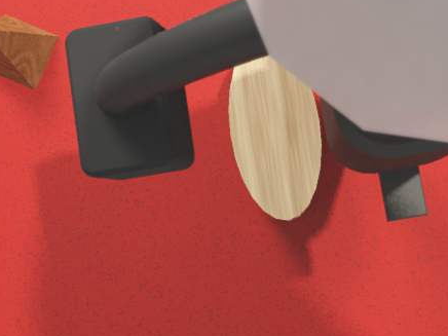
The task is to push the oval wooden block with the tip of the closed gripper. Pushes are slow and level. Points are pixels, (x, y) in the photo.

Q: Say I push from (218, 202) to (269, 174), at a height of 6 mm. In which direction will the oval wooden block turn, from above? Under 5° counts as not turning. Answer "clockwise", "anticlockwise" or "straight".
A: anticlockwise
